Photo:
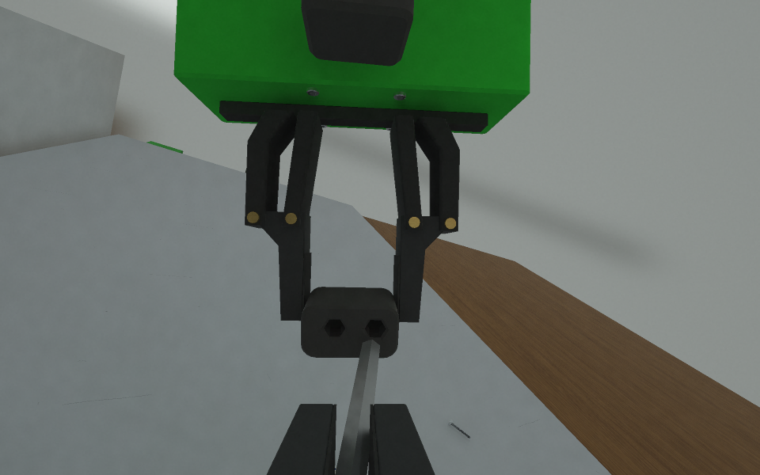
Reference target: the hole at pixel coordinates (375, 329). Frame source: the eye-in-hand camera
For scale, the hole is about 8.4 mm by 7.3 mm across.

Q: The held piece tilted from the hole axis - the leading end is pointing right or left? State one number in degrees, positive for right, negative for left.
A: +6
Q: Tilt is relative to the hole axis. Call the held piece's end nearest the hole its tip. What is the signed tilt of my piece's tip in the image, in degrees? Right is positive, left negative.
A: 6°
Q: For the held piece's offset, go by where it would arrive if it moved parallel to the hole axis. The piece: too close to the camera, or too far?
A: Too far
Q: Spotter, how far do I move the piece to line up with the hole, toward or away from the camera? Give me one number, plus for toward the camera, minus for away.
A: +6 mm
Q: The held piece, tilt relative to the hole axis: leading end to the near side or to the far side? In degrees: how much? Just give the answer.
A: 1 deg to the far side
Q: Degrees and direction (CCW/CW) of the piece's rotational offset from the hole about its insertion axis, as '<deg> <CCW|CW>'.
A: 23 CCW
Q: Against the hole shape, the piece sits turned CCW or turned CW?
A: CCW
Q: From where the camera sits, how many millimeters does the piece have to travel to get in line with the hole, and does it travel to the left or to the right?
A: 2 mm, to the right
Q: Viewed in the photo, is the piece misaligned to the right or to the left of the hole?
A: Left
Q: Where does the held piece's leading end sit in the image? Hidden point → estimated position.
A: [370, 348]
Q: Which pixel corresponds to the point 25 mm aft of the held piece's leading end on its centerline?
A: [364, 386]
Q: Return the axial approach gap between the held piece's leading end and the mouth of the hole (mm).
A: 3
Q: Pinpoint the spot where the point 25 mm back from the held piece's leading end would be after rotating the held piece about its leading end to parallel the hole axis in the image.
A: [373, 386]
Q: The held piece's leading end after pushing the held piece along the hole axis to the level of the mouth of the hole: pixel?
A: [370, 344]
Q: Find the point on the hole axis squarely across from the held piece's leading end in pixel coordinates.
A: [375, 333]
